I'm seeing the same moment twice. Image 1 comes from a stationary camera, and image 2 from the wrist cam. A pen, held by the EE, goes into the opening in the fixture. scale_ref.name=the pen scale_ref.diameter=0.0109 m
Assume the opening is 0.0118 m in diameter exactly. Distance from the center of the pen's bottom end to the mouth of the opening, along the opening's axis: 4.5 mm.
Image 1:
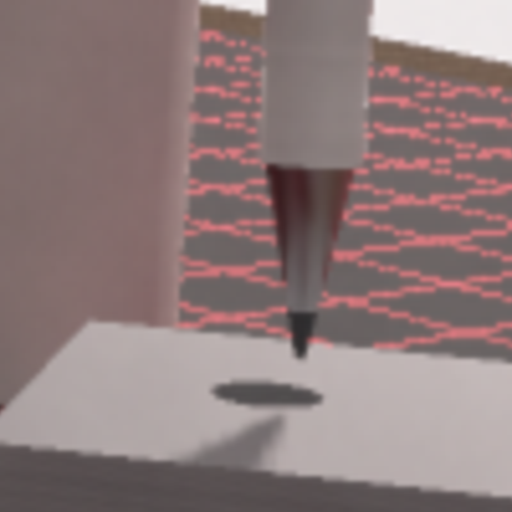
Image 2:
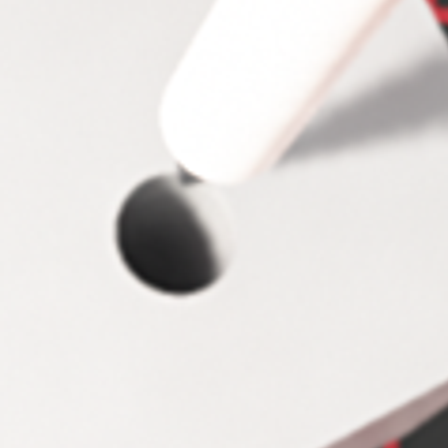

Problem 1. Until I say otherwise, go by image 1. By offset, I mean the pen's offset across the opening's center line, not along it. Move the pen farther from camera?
Yes
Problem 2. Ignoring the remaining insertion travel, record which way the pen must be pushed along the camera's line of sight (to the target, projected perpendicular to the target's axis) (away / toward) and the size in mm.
Away, 2.2 mm
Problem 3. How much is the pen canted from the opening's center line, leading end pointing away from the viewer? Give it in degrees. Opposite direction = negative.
-4
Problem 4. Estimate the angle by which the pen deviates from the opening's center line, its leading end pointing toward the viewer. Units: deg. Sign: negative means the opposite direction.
4
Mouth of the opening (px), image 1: [267, 394]
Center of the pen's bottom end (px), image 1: [299, 358]
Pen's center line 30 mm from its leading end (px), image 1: [315, 70]
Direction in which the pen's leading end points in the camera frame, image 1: [-0.05, 0.99, 0.14]
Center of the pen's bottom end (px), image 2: [185, 179]
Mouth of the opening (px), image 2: [176, 234]
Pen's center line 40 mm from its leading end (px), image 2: [275, 46]
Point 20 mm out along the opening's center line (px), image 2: [225, 168]
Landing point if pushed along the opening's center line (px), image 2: [174, 194]
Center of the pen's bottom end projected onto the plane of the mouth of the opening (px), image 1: [296, 401]
